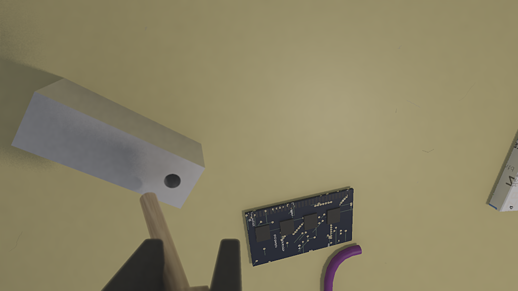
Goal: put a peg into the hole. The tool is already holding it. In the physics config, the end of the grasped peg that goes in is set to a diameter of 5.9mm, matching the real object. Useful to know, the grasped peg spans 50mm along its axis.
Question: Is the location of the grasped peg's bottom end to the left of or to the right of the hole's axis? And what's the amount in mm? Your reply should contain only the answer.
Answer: 7.6 mm left
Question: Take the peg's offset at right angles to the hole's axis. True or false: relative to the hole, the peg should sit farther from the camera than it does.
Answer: False
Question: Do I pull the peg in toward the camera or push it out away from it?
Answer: Pull it in toward the camera, 3.2 mm.
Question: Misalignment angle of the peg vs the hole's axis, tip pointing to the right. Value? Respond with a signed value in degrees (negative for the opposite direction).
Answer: -17
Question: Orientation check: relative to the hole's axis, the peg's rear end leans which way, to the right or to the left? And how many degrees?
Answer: 17° right
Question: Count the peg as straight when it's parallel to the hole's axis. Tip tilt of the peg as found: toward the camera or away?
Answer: As found, the tip is tilted 8° toward the camera.
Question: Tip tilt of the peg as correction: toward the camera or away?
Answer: As correction, the tip should be tilted 8° away from the camera.
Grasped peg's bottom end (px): (148, 198)
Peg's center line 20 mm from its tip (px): (162, 240)
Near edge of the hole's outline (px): (173, 173)
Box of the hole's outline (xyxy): [163, 173, 180, 188]
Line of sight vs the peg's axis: 42°
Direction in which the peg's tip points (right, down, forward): [-0.48, -0.50, 0.72]
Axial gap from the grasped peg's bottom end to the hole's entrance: 8.6 mm
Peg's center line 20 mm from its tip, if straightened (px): (141, 235)
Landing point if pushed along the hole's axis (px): (150, 186)
